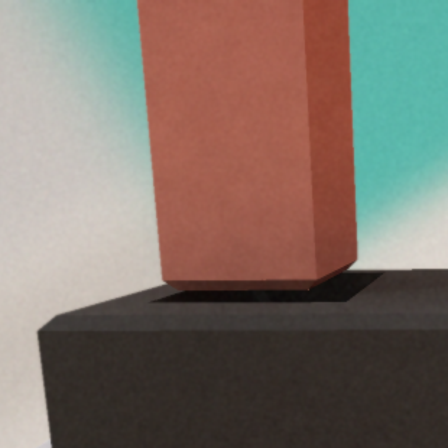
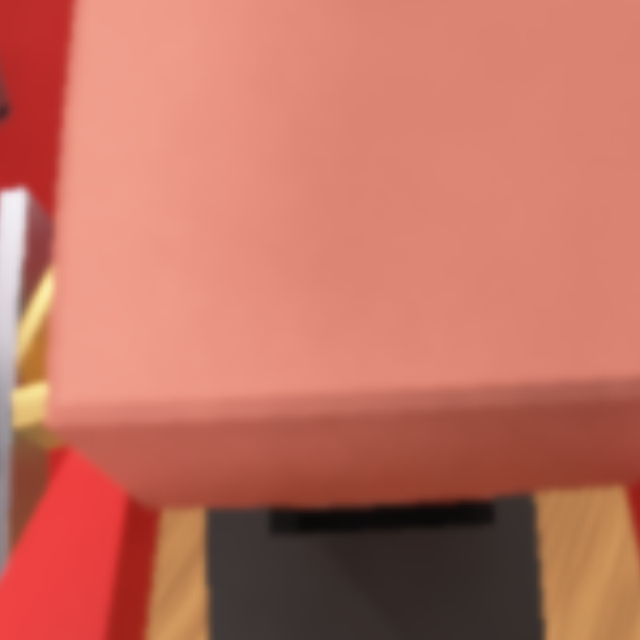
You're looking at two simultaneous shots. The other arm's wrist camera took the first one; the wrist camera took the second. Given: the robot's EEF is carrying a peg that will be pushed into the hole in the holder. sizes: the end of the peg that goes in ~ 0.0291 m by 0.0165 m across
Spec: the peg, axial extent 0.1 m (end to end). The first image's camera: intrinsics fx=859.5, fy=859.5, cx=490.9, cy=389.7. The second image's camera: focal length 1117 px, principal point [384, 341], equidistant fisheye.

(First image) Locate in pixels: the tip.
[273, 278]
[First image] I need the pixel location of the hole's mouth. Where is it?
[284, 285]
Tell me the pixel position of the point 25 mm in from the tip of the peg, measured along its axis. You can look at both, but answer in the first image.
[260, 63]
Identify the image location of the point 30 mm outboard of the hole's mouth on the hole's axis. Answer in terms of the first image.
[268, 20]
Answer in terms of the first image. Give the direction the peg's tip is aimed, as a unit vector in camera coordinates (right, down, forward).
[0.00, 0.97, 0.22]
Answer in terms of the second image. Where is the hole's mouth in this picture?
[379, 462]
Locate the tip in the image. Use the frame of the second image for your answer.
[390, 450]
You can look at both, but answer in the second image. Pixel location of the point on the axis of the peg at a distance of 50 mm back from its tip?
[385, 344]
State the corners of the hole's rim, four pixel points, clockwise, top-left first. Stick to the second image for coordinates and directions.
[266, 401], [485, 390], [495, 525], [269, 536]
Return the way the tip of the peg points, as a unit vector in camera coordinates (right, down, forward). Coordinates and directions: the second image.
[0.02, 0.32, 0.95]
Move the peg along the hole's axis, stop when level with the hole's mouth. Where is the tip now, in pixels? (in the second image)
[390, 451]
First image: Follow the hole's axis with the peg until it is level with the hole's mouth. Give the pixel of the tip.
[274, 283]
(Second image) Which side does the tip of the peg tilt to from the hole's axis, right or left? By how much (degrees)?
0 degrees
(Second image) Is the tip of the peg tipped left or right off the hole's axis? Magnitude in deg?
0 degrees
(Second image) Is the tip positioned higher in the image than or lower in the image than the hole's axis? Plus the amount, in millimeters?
higher, 1.8 mm
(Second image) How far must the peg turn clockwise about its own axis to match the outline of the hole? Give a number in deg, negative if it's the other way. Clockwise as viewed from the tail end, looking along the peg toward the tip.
0
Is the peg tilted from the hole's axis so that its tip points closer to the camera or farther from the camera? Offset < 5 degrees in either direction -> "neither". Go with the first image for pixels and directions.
neither
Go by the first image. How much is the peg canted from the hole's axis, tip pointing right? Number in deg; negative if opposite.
0
